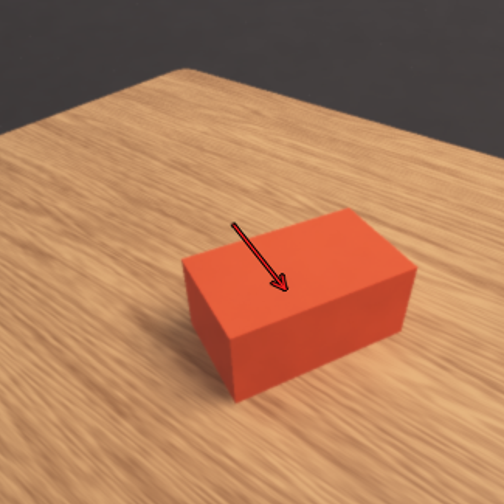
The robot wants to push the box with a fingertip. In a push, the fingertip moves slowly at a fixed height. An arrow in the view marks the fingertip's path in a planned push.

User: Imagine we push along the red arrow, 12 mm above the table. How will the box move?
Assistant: It slides along with almost no turn.
